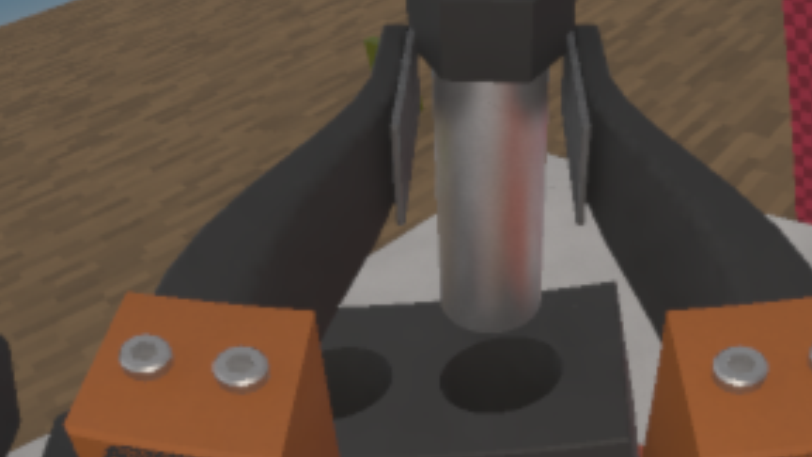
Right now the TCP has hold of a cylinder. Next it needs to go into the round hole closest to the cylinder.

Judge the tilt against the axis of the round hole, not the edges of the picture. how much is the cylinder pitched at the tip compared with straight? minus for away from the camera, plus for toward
-10.2°
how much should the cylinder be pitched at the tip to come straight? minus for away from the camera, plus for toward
+10.2°
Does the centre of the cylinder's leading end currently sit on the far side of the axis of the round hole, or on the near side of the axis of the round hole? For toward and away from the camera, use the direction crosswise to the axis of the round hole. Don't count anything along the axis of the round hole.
far side
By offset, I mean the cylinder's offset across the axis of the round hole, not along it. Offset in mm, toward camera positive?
-7.7 mm
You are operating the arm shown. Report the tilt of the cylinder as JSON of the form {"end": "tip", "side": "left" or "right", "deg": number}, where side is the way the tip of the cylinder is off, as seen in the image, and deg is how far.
{"end": "tip", "side": "left", "deg": 8.7}
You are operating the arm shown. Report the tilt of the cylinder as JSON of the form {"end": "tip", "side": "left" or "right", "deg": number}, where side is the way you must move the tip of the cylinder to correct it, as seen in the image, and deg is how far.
{"end": "tip", "side": "right", "deg": 8.7}
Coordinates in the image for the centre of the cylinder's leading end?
(490, 298)
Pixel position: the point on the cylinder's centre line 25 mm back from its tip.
(490, 197)
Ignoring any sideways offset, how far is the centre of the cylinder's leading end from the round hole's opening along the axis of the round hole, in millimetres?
12.8 mm
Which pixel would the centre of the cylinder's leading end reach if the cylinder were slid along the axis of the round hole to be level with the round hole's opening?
(502, 348)
